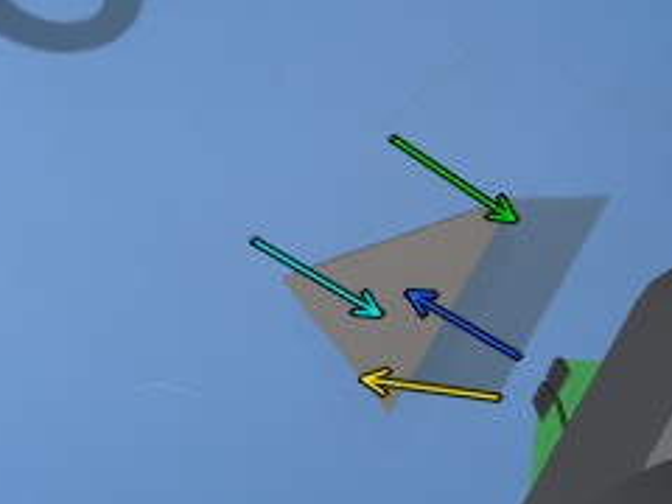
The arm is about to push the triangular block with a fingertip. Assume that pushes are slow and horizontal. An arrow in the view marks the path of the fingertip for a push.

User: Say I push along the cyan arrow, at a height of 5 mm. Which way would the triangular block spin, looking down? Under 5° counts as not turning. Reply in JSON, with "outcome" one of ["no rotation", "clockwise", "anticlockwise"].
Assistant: {"outcome": "anticlockwise"}
